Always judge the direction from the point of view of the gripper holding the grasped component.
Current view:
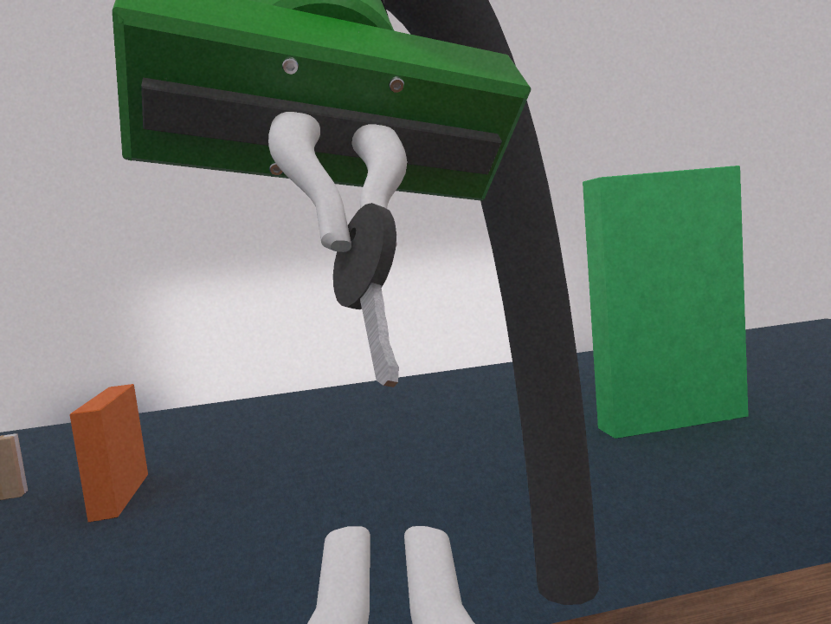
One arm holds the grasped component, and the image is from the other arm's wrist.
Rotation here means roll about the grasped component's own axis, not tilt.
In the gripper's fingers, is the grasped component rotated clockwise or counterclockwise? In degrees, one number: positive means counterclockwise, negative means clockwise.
16
